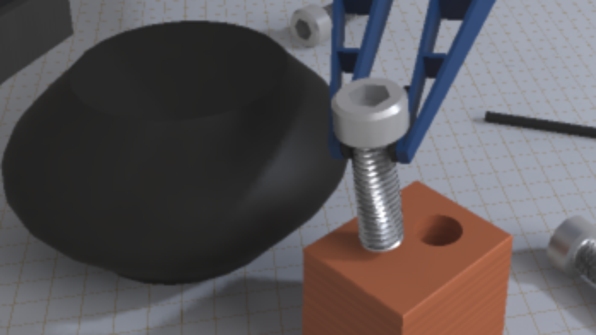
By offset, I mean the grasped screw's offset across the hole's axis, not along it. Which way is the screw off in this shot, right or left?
It's off to the left.

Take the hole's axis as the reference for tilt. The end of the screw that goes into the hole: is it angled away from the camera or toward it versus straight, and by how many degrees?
Away from the camera, 3°

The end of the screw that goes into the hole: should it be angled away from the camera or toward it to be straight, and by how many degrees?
Toward the camera, 3°

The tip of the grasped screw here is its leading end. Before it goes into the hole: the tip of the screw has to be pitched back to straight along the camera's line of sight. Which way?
Toward the lens

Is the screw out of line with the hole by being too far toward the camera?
Yes

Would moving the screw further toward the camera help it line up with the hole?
No

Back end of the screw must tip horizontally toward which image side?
Right

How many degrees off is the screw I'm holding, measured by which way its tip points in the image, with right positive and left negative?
6°

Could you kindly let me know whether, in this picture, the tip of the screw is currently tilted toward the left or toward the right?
The tip is tilted toward the right.
